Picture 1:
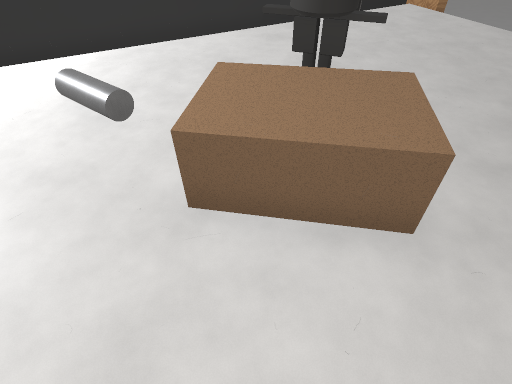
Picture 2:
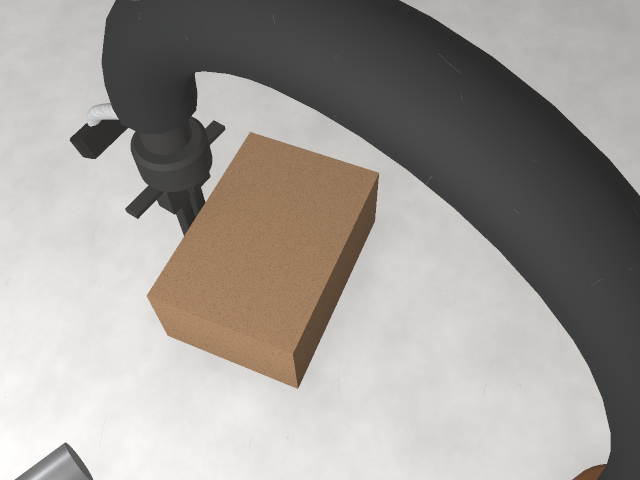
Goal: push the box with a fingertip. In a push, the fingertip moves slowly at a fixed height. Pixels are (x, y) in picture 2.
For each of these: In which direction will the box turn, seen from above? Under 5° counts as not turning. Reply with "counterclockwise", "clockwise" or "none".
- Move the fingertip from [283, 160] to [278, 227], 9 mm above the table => none
